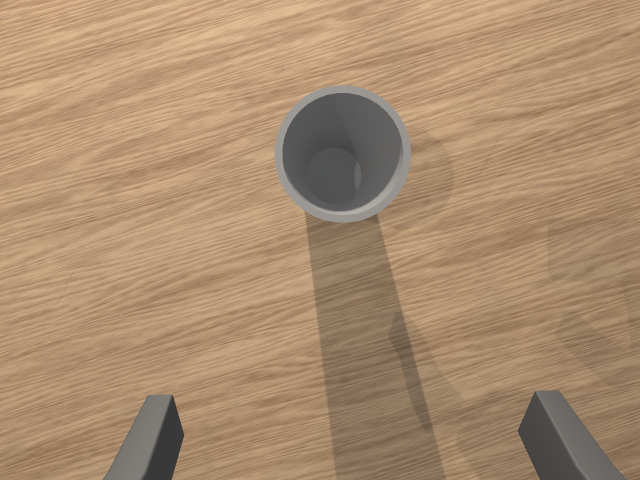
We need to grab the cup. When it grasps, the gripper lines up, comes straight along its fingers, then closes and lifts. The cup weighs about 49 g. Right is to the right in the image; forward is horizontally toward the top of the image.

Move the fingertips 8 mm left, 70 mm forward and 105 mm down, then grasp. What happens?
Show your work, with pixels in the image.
Open fingertips: (230, 180) and (404, 179)
Their height above the table: 72 mm
Way in: clear.
The fingers overlap it by 23 mm from their tips.
Width at the pads: 58 mm
Once gripped, the pads press on it about 20° from head-on.
Weight: about 49 g
Center of mass: (337, 167)
The pads can hold that.
Answer: It's held firmly, and lifts cleanly.
